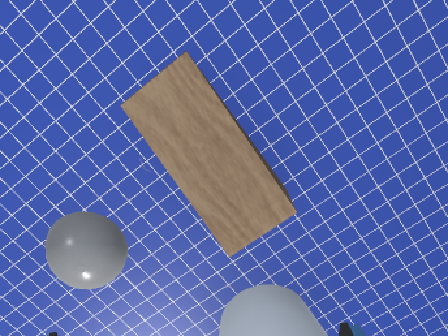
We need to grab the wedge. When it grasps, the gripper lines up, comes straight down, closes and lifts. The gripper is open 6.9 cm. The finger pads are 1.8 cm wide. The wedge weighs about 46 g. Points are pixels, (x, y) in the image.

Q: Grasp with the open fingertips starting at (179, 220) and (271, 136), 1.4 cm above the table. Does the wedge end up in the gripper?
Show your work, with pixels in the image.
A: Way in: clear.
The fingers overlap it by 1.3 cm from their tips.
Width at the pads: 4.5 cm
Once gripped, the pads press on it about 5° from head-on.
Weight: about 46 g
Center of mass: (222, 173), 0.3 cm horizontally from the middle of where it's gripped
The pads can hold that.
Answer: Yes.
